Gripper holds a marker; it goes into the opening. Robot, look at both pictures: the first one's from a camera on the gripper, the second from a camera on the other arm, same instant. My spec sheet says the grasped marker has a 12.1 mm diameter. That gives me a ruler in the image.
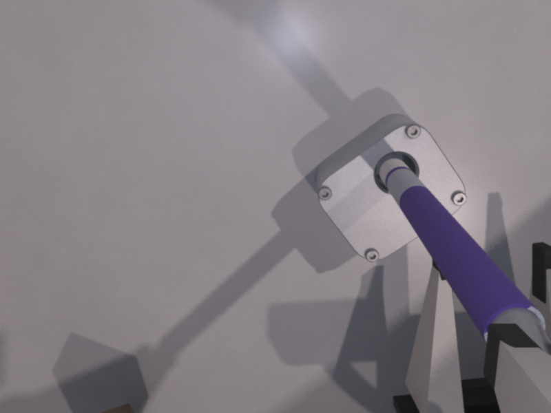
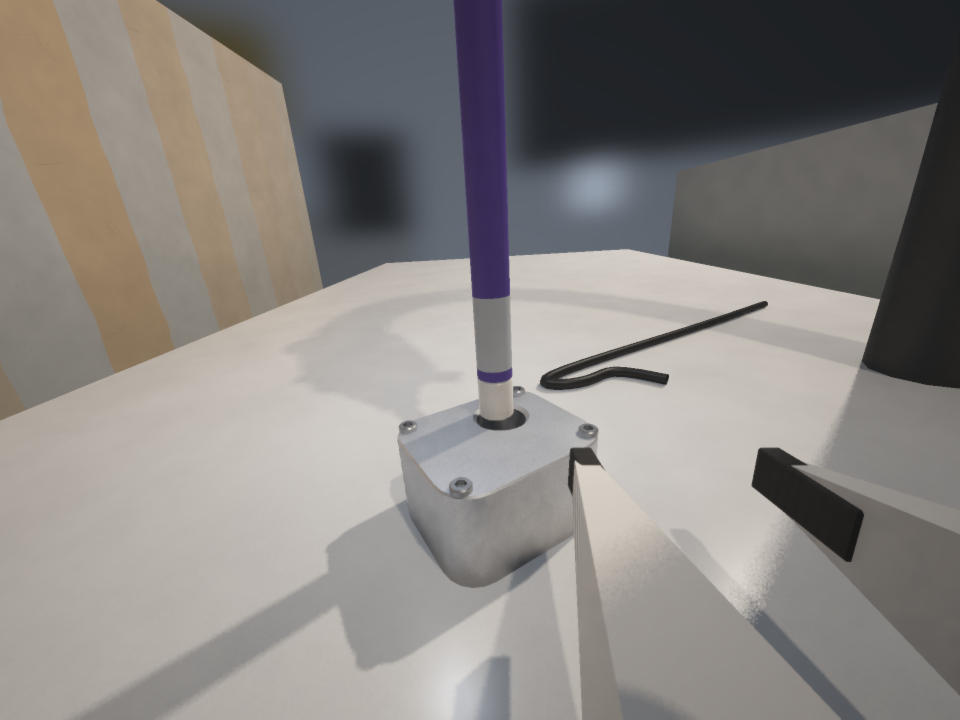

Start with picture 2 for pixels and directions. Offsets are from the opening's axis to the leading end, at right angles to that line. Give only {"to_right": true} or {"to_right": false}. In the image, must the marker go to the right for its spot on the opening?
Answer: {"to_right": true}

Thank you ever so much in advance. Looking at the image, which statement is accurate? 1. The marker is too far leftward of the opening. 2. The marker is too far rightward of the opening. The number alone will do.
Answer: 1

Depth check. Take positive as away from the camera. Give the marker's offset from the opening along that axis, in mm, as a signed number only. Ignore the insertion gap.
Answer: +1

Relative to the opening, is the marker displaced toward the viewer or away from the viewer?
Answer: Away from the viewer

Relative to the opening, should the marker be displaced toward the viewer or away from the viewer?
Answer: Toward the viewer
